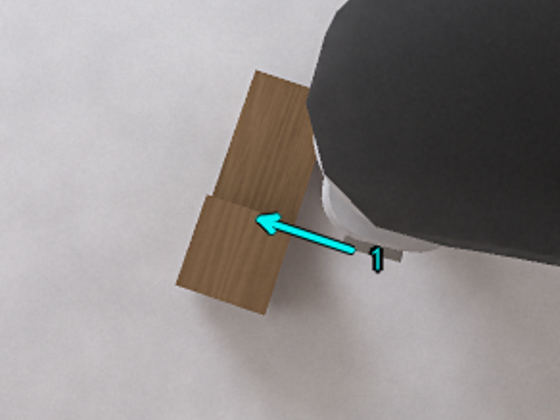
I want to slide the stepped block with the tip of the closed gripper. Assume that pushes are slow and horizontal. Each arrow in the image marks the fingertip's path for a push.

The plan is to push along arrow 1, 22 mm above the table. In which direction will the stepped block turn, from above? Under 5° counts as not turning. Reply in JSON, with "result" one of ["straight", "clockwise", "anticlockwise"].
{"result": "straight"}
